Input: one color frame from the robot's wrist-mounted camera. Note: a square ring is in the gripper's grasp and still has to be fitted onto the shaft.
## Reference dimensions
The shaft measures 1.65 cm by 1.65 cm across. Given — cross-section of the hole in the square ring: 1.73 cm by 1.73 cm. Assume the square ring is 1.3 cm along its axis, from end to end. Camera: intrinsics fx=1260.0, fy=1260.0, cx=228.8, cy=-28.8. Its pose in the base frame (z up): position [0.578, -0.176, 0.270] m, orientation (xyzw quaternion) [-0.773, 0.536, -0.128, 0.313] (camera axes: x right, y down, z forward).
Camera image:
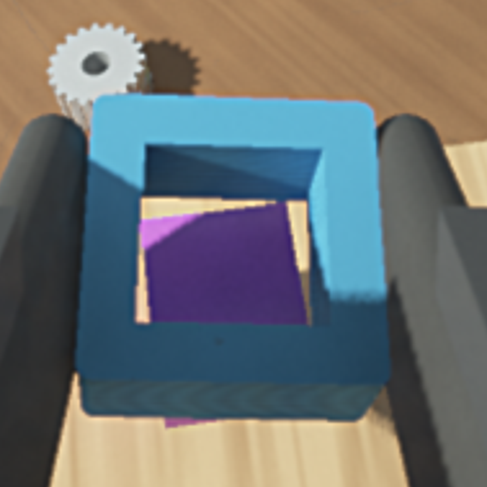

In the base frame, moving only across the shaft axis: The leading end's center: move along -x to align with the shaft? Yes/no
No

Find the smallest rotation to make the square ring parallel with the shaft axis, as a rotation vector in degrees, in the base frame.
[-8, 4, 1]
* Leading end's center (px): [224, 280]
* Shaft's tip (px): [222, 278]

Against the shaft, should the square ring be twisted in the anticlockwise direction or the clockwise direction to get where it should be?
anticlockwise

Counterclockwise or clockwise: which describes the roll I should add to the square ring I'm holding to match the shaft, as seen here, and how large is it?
Counterclockwise, 6.9°.

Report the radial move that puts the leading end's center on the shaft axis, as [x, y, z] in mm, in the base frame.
[2.8, 1.6, 0.0]

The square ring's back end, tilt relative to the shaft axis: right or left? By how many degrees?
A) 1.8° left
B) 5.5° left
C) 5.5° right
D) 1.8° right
C

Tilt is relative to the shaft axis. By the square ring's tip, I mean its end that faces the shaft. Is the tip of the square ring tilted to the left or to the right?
The tip is tilted to the left.
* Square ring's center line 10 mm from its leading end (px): [231, 244]

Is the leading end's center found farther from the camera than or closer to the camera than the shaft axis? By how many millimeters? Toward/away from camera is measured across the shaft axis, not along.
3.3 mm closer

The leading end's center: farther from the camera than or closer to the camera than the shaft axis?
Closer

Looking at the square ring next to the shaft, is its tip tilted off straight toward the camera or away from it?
Its tip is tilted off away from the camera.

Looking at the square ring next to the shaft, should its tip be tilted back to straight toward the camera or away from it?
Its tip should be tilted back toward the camera.
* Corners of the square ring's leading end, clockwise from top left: [95, 151], [351, 159], [367, 423], [78, 417]
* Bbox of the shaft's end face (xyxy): [139, 201, 311, 362]
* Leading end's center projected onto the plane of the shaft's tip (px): [226, 307]
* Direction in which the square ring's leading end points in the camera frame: [-0.07, 0.54, 0.84]

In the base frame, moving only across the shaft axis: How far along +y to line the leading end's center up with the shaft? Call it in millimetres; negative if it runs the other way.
1.6
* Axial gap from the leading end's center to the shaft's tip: 6.3 mm
